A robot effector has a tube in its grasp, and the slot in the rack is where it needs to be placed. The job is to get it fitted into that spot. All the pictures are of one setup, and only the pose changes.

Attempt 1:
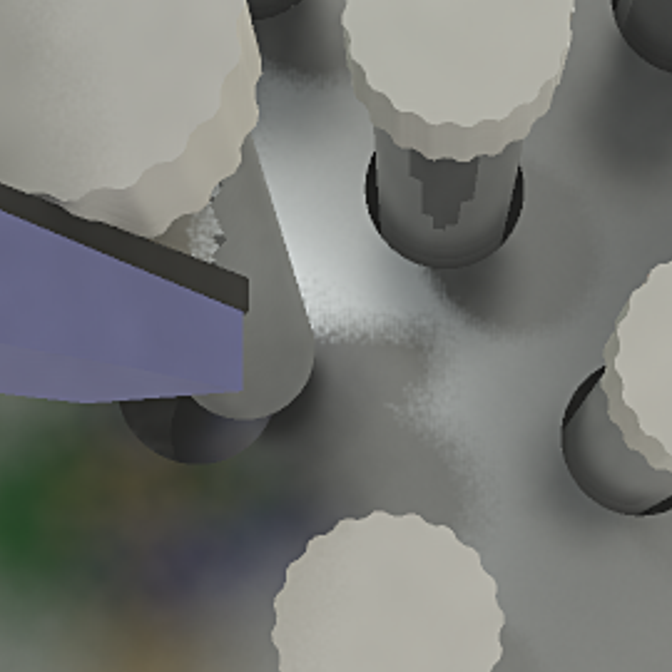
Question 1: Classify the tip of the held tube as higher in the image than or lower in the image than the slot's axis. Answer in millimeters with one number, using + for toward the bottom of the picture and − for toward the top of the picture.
-2.0
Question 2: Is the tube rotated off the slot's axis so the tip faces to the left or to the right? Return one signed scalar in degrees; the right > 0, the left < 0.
0
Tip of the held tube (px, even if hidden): [244, 350]
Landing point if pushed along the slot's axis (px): [253, 365]

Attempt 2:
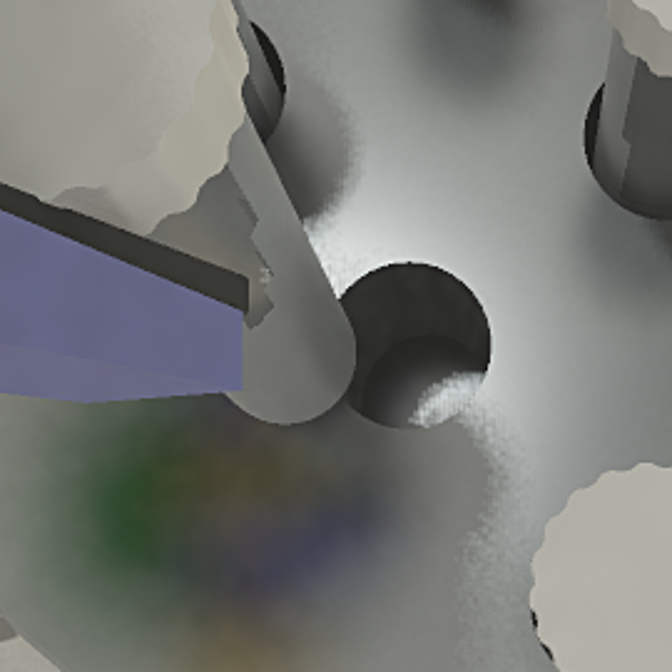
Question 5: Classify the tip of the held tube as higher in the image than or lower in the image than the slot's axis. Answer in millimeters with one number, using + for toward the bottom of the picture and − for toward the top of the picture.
1.1
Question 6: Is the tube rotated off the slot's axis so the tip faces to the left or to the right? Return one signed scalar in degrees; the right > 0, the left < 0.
0
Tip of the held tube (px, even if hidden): [287, 355]
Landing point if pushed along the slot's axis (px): [288, 357]
